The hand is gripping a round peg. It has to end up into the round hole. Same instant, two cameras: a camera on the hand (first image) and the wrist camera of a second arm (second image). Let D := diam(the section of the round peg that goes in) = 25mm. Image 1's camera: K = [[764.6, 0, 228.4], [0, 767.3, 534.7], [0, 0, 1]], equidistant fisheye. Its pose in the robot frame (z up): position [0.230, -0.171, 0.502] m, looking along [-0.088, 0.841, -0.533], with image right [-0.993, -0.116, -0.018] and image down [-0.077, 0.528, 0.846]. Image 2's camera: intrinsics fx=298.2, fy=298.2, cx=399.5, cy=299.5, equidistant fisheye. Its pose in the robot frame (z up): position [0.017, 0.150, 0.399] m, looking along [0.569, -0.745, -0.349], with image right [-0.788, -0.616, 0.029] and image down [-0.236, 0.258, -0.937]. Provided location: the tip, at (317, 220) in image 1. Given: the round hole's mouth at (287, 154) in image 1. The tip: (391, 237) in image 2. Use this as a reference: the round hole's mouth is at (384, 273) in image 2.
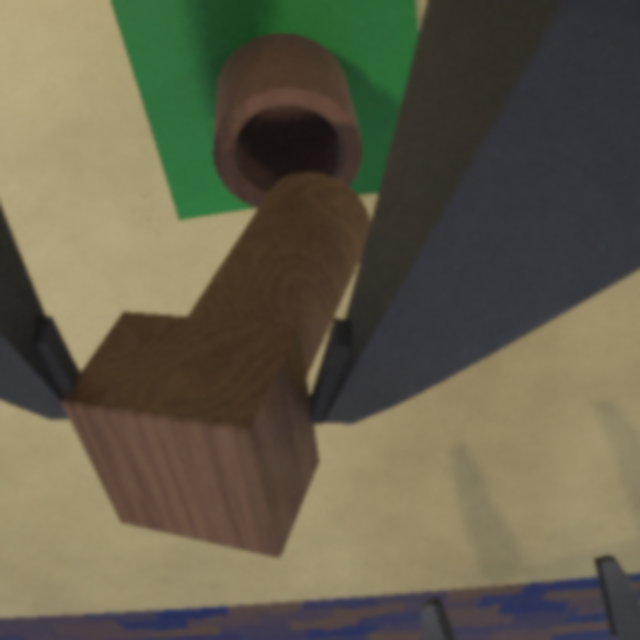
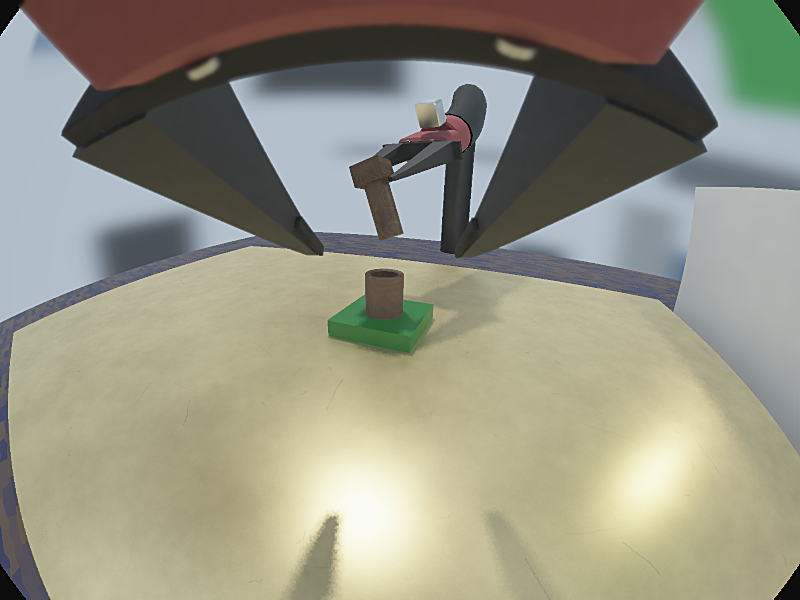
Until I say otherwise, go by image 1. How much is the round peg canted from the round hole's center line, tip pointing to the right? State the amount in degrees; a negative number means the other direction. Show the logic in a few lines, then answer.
Tip at (317, 220)
50 mm back along its center line: (237, 364)
If it were straight, that would be at (334, 377)
The difference has a component of 95.5 px to the left
At about 5.54 px/mm, that's 95.5 / 5.54 = 17.2 mm
Its tail end leans asin(17.2 / 50) = 20° that way, so its tip points to the right
Answer: 20

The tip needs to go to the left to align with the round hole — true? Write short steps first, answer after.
Tip at (317, 220), round hole at (287, 154)
Gap along the axis ≈ 36.9 mm
Pushed straight in, it lands at (307, 143)
Its miss has a component of 20.9 px to the right
Scale that way ≈ 3.81 px/mm
Offset = 20.9 / 3.81 = 5.5 mm
Answer: yes

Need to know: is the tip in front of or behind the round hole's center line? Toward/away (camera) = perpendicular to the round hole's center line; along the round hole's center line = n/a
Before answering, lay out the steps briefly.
Image 1: tip at (317, 220), round hole at (287, 154)
Image 2: tip at (391, 237), round hole at (384, 273)
Let g be the gap along the axis, d the offset away from image 1's camera, and s the offset to the right in image 1
s ≈ 5.5 mm
In image 1 it looks 15.4 mm out along the axis: 0.49 g + 0.87 d - 0.02 s = 15.4
In image 2 it looks 35.7 mm out along the axis: 0.96 g - 0.24 d - 0.11 s = 35.7
Solving: g = 37.1 mm, d = -3.0 mm
Answer: in front
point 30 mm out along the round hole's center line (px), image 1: (292, 216)
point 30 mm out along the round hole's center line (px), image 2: (385, 244)
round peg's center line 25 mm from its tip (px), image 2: (384, 212)
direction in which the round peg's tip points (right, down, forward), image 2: [0.27, 0.95, 0.17]
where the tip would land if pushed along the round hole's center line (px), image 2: (390, 273)
